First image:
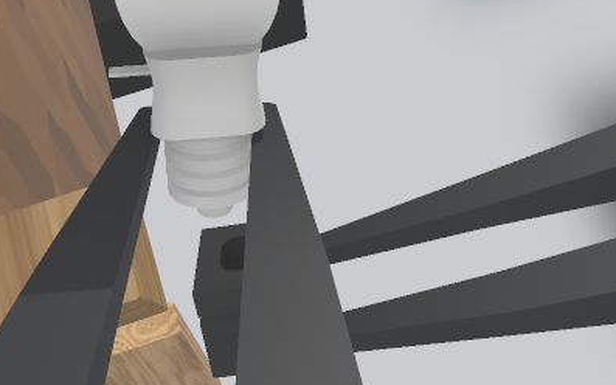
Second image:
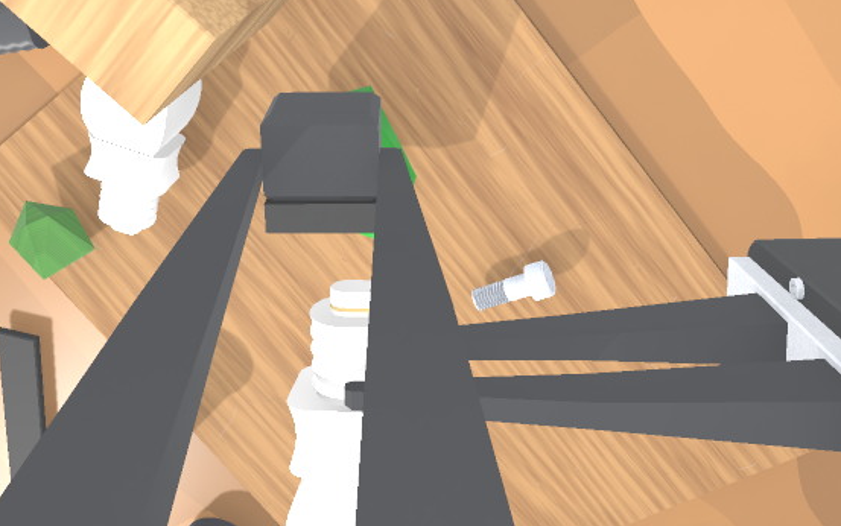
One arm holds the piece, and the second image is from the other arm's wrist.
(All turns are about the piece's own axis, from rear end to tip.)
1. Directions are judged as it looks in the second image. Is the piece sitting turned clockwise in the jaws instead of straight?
Yes

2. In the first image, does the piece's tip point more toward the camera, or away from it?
Away
